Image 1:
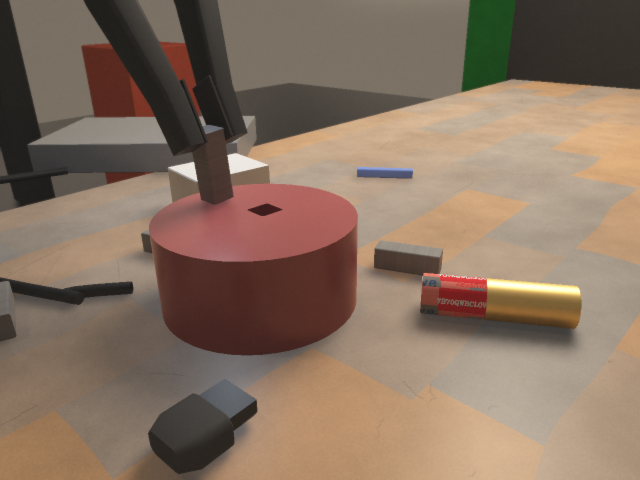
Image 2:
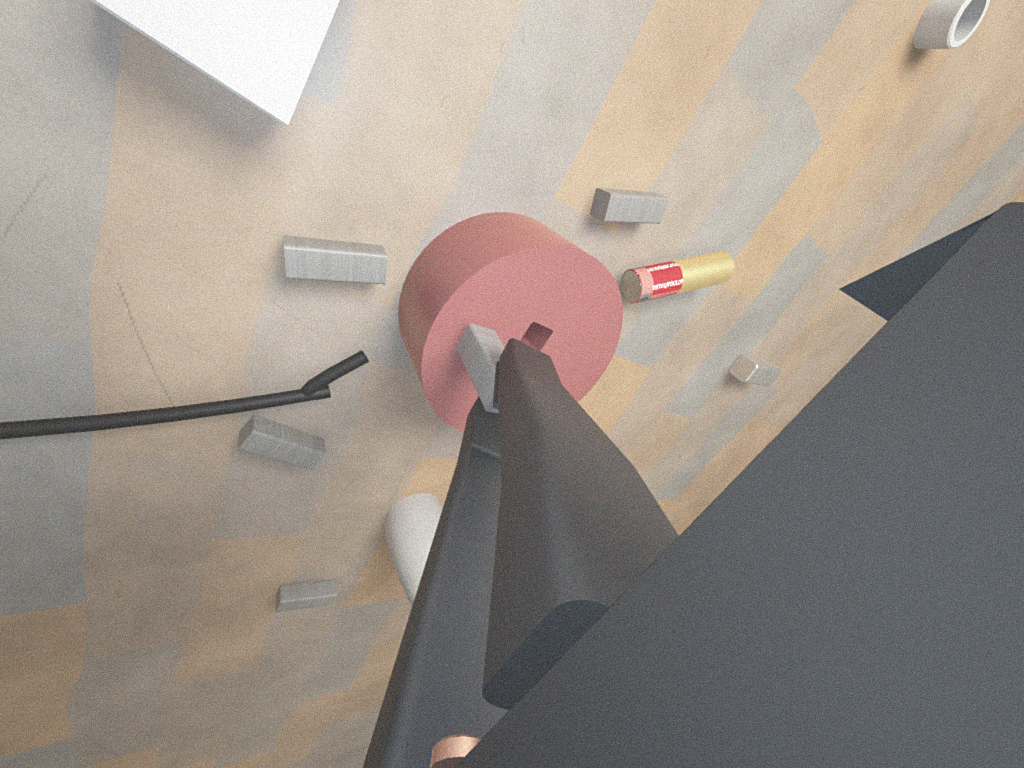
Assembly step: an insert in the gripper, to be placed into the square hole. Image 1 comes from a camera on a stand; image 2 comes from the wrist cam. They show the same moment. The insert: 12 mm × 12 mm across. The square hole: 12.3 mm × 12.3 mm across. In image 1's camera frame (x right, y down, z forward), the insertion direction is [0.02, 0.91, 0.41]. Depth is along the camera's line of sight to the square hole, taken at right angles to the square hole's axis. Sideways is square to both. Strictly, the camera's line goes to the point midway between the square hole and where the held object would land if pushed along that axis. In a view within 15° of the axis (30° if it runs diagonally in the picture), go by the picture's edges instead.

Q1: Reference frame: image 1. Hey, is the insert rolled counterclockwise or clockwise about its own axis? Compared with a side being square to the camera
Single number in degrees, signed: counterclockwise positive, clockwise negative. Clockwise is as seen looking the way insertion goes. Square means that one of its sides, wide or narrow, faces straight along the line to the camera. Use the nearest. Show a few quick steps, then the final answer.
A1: Across its leading end, its midline runs from [207, 202] to [227, 193]
Square to the camera, that would run from [204, 199] to [229, 196]
So it's rolled about 35° counterclockwise
Answer: 35
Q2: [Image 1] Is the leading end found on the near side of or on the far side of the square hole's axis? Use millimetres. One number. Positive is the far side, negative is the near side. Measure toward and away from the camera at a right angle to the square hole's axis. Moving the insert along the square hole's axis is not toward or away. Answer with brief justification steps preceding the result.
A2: Image 1: leading end at [217, 197], square hole at [264, 209]
Image 2: leading end at [475, 339], square hole at [535, 338]
Let g be the gap along the axis, d the offset away from image 1's camera, and s the offset to the right in image 1
s ≈ -21.8 mm
In image 1 it looks 7.0 mm out along the axis: 0.94 g + 0.35 d + 0.02 s = 7.0
In image 2 it looks -14.6 mm out along the axis: 0.67 g - 0.72 d + 0.19 s = -14.6
Solving: g = 1.9 mm, d = 16.3 mm
Answer: 16.3
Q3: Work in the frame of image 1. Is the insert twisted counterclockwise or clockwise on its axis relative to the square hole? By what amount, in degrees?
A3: 4° counterclockwise
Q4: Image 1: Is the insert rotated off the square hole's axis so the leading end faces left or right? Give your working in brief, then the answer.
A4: Leading end at [217, 197]
30 mm back along its center line: [207, 137]
If it were straight, that would be at [211, 136]
The difference has a component of 4.0 px left
At about 2.21 px/mm, that's 4.0 / 2.21 = 1.8 mm
Its rear end leans asin(1.8 / 30) = 3° that way, so its leading end points right
Answer: Right
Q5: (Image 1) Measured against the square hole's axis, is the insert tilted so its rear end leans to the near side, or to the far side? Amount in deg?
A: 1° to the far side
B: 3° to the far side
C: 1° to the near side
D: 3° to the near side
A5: D
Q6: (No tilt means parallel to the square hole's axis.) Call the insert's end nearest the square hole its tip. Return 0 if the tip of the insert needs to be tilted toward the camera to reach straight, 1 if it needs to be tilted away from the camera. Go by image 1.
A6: 0
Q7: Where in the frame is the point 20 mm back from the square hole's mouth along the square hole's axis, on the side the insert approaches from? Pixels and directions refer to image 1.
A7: [262, 168]
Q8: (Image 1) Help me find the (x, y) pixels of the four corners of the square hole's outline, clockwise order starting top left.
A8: [246, 209], [267, 203], [283, 209], [262, 216]
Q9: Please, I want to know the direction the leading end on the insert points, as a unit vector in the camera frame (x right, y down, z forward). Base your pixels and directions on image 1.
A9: [0.07, 0.88, 0.47]
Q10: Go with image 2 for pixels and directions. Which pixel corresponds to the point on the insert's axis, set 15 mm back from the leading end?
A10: [488, 364]
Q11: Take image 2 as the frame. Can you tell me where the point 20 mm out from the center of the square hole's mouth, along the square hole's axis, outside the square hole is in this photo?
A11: [559, 365]
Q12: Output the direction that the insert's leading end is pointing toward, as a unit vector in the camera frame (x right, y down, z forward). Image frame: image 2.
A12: [-0.37, -0.65, 0.66]
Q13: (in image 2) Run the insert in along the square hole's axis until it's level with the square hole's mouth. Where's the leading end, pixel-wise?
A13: [474, 337]
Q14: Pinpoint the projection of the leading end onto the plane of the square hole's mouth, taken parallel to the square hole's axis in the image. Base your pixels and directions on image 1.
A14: [217, 201]
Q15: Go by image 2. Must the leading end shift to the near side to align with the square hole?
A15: No
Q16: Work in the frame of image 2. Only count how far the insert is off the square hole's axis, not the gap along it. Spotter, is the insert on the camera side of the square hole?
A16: Yes
